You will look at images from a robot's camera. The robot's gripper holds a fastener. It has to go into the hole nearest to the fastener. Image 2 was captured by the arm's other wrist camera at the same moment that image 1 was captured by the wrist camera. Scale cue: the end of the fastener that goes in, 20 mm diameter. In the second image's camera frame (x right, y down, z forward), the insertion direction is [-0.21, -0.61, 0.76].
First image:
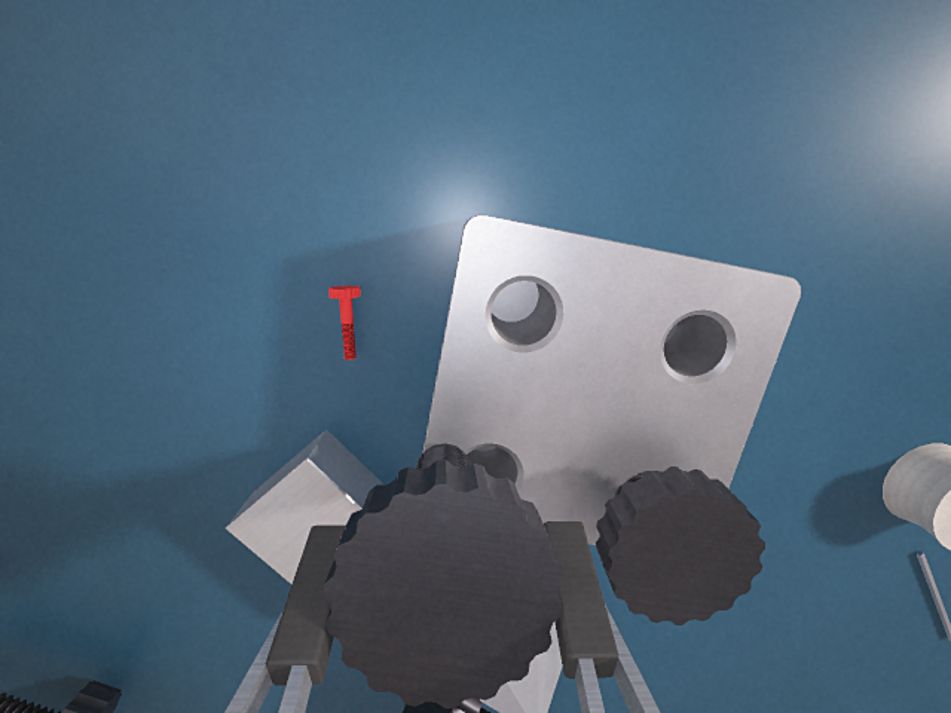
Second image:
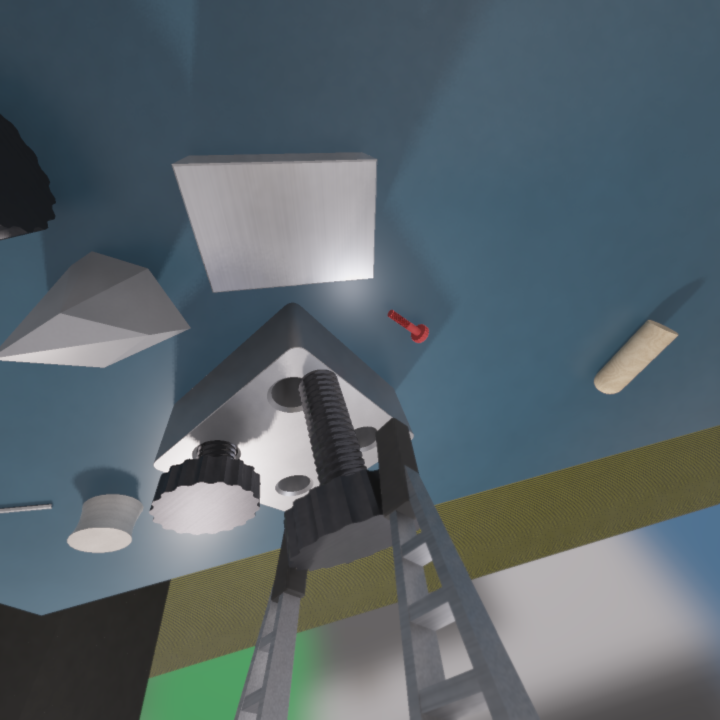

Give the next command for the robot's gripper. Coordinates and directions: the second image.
Tilt the fastener's tail end 5.0 deg left and 7.3 deg towards the camera, pivoting on its leading end. Shift the fastener 12.9 mm left and 9.4 mm away from the camera. Then push it straight in.
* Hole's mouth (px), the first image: [488, 476]
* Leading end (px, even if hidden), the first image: [444, 469]
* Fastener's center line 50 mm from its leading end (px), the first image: [445, 542]
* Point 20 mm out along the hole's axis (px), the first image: [491, 508]
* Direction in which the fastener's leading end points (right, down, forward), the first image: [-0.07, -0.12, 0.99]
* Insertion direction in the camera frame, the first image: [-0.02, -0.27, 0.96]
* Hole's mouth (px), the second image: [293, 395]
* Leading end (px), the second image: [318, 382]
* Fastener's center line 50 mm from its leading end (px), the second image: [343, 478]
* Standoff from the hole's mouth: 2.6 mm
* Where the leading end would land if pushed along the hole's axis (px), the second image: [317, 378]
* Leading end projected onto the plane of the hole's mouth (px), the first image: [444, 466]

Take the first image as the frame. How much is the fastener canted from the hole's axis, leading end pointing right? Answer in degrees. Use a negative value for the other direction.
-2.6

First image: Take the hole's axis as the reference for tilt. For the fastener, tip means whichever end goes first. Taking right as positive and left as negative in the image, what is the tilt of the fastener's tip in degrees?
-2.6°
